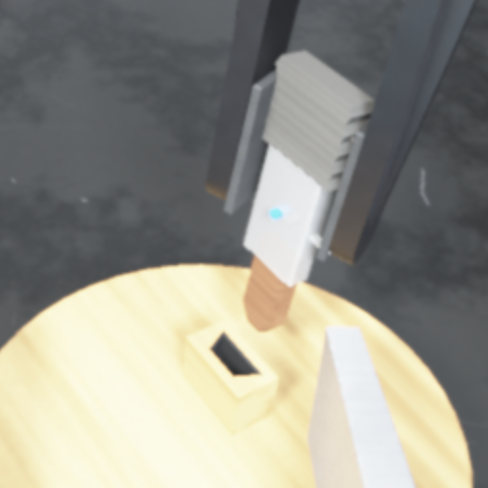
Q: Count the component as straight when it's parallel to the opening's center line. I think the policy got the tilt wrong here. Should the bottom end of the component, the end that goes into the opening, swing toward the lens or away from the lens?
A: away
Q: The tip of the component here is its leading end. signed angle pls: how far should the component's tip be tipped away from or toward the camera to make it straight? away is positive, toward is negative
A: +5°
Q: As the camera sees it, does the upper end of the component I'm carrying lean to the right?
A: Yes
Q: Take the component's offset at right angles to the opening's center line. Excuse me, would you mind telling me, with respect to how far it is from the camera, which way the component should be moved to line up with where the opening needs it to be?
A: Nearer the camera
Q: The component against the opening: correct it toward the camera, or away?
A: toward the camera
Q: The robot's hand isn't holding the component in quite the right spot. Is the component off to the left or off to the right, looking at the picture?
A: It's off to the right.
